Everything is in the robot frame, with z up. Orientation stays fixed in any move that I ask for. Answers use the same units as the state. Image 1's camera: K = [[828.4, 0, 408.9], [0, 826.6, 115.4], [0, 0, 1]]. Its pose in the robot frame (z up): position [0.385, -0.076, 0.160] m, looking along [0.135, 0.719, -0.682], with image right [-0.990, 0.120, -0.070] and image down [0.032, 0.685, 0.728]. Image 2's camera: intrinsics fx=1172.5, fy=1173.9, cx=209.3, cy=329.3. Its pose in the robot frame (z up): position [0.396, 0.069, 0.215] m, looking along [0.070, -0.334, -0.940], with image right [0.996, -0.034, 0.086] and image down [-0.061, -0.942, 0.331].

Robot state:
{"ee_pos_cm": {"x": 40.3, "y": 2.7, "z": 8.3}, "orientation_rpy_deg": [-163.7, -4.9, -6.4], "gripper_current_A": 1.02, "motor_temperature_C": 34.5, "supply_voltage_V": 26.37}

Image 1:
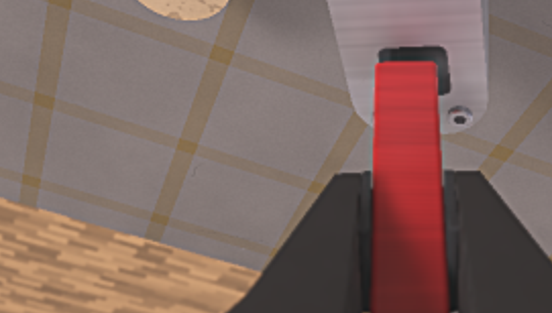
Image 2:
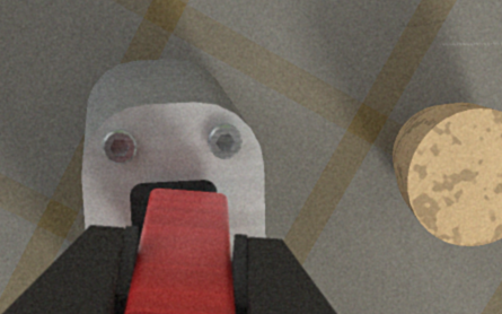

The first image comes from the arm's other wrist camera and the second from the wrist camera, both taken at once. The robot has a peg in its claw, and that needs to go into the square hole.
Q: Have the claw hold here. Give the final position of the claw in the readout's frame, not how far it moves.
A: {"x": 40.3, "y": 2.7, "z": 8.3}

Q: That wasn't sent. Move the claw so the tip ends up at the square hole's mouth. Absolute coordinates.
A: {"x": 40.2, "y": 2.7, "z": 8.0}

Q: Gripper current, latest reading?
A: 1.02 A
